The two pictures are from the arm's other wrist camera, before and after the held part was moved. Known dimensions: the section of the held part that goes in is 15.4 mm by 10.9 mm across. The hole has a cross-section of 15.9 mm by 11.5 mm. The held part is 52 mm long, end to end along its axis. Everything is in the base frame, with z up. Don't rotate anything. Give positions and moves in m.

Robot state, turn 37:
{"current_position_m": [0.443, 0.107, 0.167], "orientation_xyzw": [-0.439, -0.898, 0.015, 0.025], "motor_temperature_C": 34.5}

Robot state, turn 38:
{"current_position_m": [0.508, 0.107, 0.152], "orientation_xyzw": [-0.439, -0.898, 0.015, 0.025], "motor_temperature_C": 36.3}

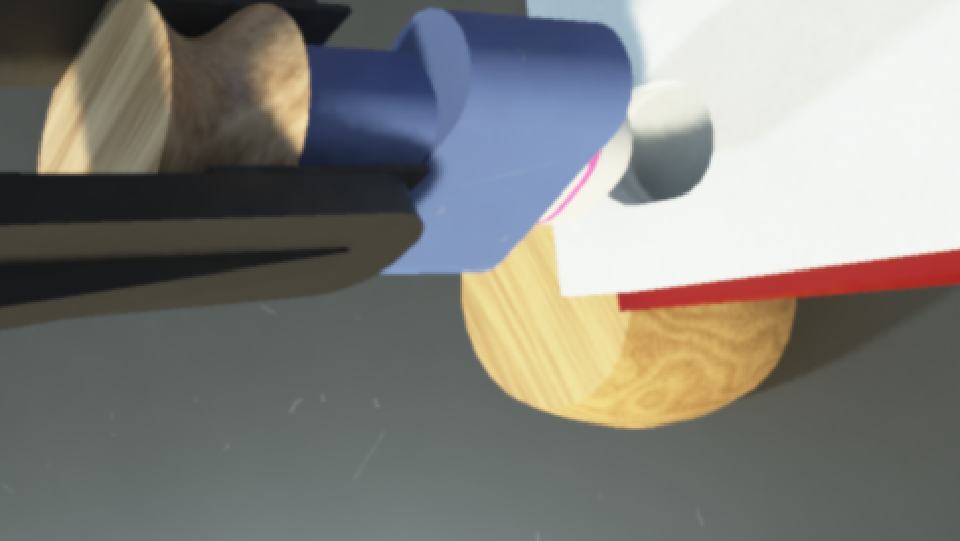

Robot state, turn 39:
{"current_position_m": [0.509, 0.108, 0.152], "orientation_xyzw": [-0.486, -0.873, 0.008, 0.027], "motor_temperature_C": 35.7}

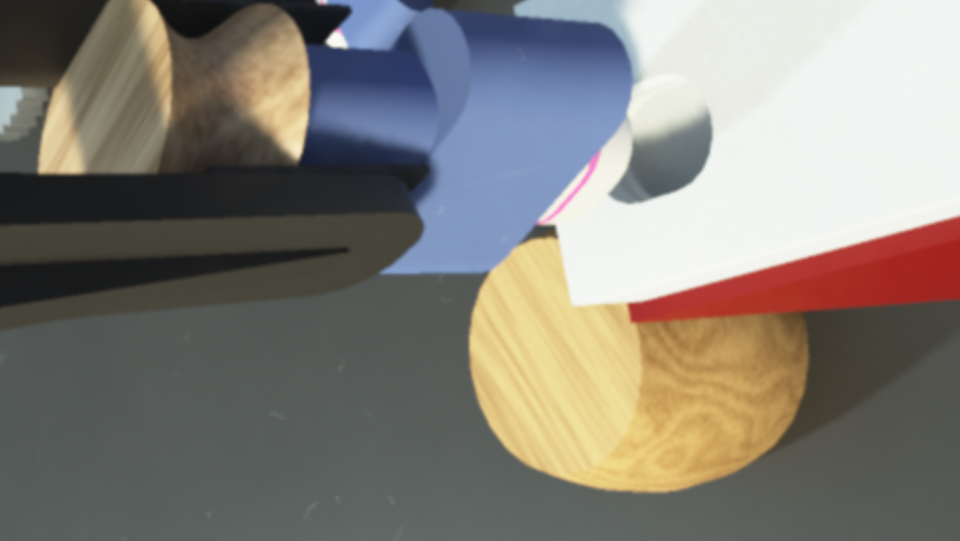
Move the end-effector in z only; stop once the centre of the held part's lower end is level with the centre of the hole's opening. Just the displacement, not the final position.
[0.000, 0.000, -0.005]

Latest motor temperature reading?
35.7 C
